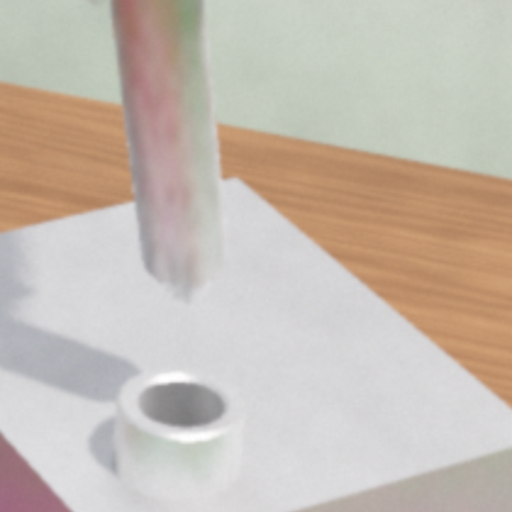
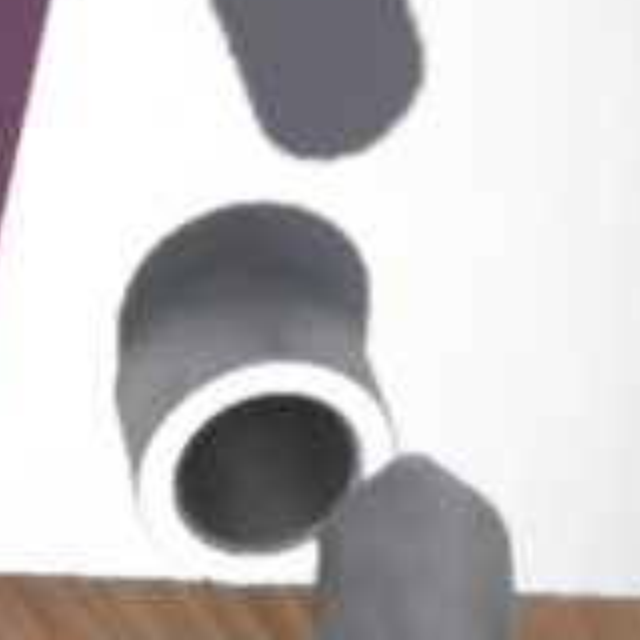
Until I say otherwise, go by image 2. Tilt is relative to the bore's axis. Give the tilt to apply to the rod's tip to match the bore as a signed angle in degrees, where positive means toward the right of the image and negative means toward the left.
-12°

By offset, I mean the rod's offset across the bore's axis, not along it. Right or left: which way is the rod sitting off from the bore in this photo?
right

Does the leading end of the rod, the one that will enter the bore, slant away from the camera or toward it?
away

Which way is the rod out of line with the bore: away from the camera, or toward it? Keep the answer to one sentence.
It is out of line toward the camera.

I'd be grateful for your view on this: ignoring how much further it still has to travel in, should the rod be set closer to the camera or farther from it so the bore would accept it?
farther

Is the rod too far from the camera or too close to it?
Too close to the camera, by 4.5 mm.
